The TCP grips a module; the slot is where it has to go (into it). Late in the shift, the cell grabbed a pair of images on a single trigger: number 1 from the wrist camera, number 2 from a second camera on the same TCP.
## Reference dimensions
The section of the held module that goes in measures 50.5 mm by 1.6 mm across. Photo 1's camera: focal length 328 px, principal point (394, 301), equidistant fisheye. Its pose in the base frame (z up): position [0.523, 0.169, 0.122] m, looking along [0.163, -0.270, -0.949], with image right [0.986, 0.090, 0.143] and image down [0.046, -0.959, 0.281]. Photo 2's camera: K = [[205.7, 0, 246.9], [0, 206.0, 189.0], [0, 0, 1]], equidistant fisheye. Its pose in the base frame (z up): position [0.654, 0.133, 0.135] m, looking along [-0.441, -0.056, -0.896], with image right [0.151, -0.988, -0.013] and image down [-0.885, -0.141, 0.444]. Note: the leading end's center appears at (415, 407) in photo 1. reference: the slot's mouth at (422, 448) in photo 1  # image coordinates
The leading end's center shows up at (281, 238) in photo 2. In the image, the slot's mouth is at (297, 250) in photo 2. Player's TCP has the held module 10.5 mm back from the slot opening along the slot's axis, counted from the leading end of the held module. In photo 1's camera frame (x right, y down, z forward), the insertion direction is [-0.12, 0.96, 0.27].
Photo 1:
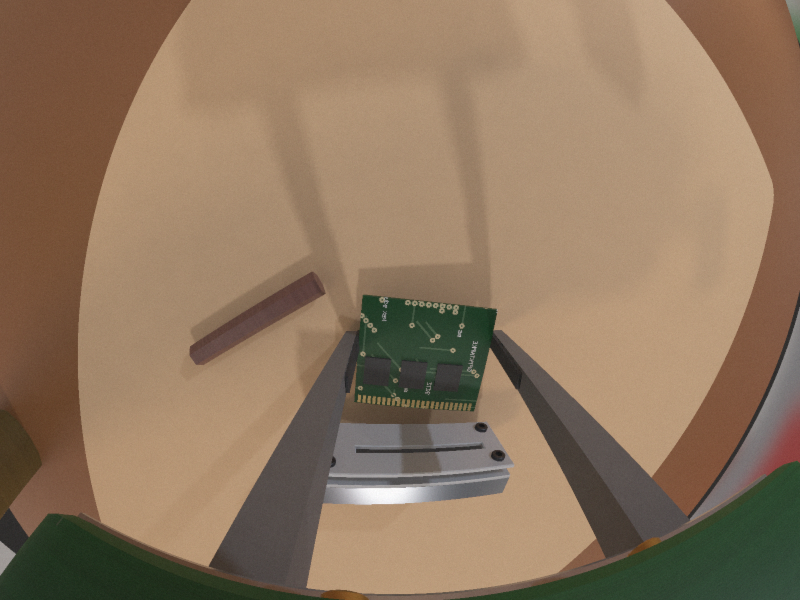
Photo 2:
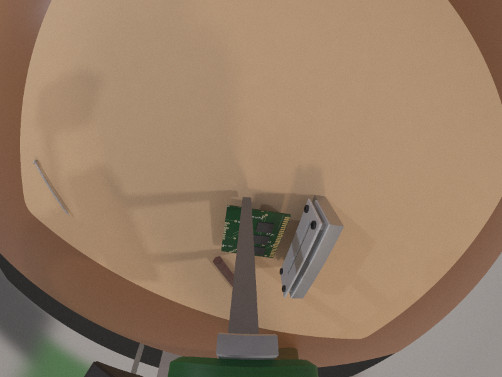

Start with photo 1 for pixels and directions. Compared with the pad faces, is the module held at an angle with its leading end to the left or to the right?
Left
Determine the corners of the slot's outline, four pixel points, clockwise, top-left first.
(355, 445), (481, 442), (484, 447), (356, 451)
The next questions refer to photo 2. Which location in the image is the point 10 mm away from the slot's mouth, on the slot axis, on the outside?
(285, 249)
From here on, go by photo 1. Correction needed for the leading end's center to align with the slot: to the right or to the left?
Right
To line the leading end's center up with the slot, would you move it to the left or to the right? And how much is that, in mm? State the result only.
Right, 6.3 mm
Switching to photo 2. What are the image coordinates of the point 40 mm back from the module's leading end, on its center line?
(230, 231)
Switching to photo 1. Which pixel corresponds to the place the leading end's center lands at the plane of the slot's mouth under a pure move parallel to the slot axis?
(411, 427)
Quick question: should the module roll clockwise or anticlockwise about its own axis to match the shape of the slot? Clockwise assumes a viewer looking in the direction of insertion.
Anticlockwise
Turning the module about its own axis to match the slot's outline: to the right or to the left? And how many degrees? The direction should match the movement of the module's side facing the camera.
Right, 8°
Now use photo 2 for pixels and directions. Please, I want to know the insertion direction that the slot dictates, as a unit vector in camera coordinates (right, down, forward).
[0.98, 0.17, 0.07]
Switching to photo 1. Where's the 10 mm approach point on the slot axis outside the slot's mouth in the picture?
(426, 429)
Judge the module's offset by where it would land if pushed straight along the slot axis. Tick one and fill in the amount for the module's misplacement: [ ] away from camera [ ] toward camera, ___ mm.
Away from camera, 13.1 mm
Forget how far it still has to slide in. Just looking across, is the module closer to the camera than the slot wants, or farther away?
farther away
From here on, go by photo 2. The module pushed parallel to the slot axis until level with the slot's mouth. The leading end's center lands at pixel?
(293, 239)
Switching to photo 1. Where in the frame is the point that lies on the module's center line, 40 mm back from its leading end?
(429, 316)
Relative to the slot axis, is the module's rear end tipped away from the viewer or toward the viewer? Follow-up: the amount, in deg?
0°
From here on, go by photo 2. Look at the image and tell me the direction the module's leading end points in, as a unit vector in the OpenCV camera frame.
[0.99, 0.16, 0.07]
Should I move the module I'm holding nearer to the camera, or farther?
I should move it nearer.
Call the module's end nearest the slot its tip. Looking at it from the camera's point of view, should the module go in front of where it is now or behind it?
front
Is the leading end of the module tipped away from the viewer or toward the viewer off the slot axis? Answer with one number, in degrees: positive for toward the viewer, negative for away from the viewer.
0
